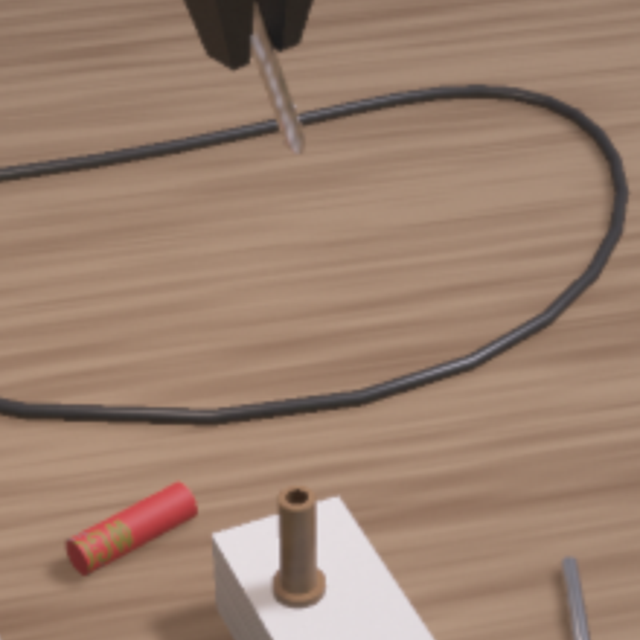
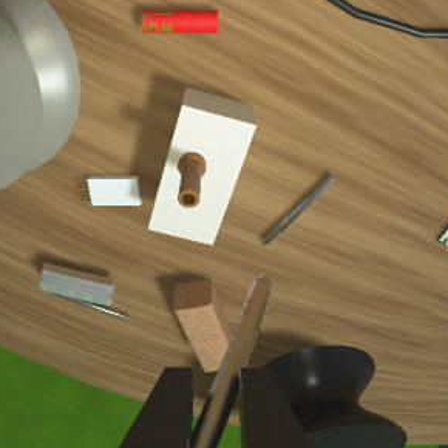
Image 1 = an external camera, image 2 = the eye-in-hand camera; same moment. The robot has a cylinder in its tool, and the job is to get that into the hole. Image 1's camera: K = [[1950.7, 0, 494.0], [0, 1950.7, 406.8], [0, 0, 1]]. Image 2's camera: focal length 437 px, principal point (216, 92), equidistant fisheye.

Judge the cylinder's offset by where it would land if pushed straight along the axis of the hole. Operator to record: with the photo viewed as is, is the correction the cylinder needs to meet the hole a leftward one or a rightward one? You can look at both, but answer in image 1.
Leftward
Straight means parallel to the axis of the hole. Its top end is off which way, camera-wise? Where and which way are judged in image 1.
Toward the camera.
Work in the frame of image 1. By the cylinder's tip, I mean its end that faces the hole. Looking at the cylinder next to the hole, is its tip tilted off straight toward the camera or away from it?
Its tip is tilted off away from the camera.
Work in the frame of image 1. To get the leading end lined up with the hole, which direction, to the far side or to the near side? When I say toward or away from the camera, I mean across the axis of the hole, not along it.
Near side
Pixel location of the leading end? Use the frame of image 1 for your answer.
(298, 150)
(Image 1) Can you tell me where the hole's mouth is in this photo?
(296, 497)
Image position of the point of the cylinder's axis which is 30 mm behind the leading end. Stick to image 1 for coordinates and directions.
(261, 45)
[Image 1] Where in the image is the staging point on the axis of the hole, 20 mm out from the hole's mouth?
(295, 428)
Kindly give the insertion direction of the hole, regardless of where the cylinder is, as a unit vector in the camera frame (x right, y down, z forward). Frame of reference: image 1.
[-0.05, 0.77, 0.63]
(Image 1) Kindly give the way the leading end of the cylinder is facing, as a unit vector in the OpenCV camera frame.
[0.17, 0.61, 0.77]
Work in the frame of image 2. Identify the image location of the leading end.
(265, 277)
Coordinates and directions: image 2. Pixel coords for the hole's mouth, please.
(188, 199)
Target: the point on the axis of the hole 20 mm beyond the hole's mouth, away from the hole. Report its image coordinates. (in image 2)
(185, 229)
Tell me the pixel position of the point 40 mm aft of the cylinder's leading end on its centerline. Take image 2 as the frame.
(209, 429)
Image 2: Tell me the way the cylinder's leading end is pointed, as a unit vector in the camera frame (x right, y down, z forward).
[0.30, -0.31, 0.90]
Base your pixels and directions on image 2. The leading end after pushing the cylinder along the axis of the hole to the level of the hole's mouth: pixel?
(246, 144)
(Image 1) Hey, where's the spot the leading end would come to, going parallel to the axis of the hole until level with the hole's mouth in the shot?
(304, 406)
